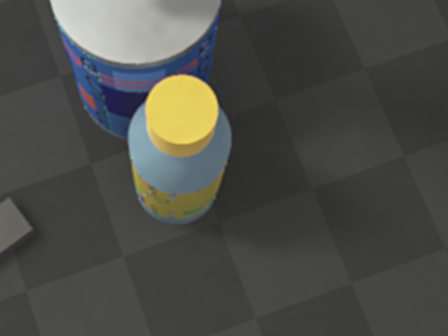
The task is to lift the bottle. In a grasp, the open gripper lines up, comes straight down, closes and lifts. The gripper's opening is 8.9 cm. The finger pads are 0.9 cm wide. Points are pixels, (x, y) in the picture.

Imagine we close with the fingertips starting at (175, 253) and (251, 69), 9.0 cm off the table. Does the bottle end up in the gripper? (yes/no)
no
